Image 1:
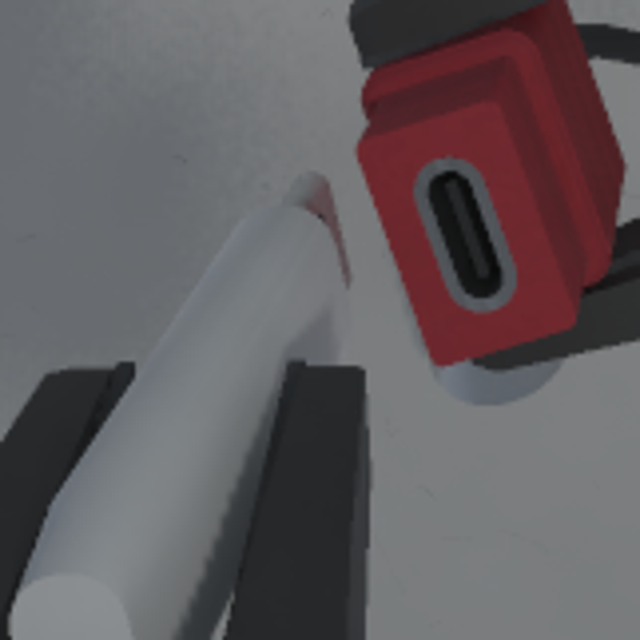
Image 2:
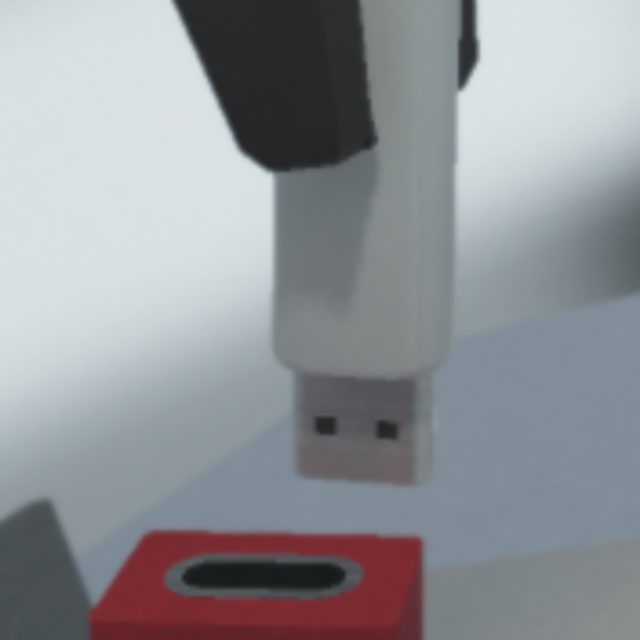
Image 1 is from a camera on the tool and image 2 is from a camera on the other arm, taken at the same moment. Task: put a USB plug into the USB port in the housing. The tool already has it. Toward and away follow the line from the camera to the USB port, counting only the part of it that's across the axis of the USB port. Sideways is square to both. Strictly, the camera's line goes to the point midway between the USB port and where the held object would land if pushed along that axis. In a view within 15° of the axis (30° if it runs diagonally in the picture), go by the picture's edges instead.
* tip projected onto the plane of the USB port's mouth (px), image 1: (330, 217)
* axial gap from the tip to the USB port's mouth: 2.1 mm
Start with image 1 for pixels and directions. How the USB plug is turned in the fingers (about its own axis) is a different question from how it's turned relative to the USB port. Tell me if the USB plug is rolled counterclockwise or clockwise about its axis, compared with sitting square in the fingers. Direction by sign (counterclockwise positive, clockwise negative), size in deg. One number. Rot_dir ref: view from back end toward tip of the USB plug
12
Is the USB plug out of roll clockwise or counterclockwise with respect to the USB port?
clockwise
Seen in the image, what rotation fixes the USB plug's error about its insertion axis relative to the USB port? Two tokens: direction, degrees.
anticlockwise 7
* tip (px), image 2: (362, 475)
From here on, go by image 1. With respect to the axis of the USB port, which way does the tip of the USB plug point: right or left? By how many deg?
1° right
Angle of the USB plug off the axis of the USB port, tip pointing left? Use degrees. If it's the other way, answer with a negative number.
-1
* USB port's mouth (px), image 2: (264, 576)
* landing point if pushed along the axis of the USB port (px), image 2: (362, 509)
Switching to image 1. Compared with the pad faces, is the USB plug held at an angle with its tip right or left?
right
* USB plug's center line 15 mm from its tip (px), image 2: (364, 221)
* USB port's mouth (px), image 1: (465, 234)
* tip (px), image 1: (322, 232)
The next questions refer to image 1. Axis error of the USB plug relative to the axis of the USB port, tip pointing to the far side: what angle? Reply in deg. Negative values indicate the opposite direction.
-1
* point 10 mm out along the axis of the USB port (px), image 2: (262, 396)
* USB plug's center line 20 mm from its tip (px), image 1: (227, 402)
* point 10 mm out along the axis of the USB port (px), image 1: (439, 311)
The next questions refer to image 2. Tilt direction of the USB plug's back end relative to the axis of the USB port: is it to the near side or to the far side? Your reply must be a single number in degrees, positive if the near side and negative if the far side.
-1
